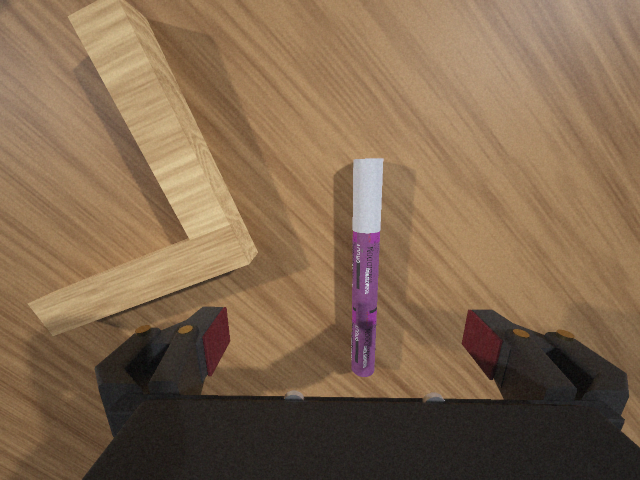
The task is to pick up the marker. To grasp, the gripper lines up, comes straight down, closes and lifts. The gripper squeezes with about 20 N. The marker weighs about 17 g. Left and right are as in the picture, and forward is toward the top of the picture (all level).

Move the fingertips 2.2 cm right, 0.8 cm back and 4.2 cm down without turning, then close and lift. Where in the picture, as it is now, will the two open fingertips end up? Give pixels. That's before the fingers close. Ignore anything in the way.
[290, 295] and [461, 297]

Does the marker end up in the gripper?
No.
